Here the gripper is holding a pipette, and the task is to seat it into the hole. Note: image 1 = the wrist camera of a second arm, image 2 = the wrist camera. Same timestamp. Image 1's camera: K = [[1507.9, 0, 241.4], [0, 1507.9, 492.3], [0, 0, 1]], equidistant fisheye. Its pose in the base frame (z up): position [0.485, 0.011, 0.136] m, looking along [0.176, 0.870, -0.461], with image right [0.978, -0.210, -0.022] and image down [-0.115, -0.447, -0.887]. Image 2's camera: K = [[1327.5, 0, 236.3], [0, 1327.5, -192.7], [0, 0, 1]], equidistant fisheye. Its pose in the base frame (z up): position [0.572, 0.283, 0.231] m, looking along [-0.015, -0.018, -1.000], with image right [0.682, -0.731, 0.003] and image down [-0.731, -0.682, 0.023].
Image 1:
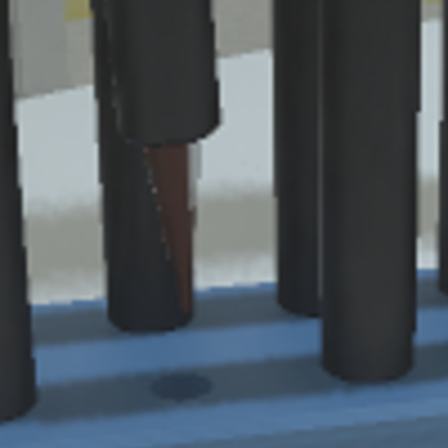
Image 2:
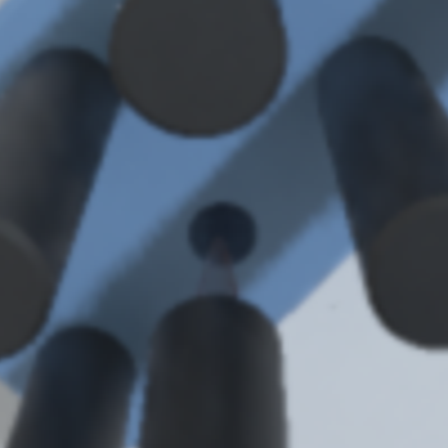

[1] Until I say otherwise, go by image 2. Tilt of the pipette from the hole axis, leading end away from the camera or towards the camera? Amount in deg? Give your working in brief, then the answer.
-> Leading end at [219, 245]
30 mm back along its center line: [216, 345]
If it were straight, that would be at [216, 328]
The difference has a component of 17.3 px away from the camera
At about 7.31 px/mm, that's 17.3 / 7.31 = 2.4 mm
Its rear end leans asin(2.4 / 30) = 5° that way, so its leading end points towards the camera
=> Towards, 5°
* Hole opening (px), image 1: [181, 386]
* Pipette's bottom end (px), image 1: [186, 310]
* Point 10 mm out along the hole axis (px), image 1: [179, 330]
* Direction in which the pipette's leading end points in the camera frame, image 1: [0.07, 0.85, 0.52]
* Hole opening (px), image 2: [223, 234]
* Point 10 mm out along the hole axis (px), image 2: [222, 257]
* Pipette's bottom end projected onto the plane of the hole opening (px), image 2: [219, 217]
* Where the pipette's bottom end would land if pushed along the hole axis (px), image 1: [189, 380]
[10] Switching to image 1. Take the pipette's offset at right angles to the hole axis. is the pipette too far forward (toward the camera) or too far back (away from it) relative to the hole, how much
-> too far back, 2.5 mm
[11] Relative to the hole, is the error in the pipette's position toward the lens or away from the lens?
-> Away from the lens
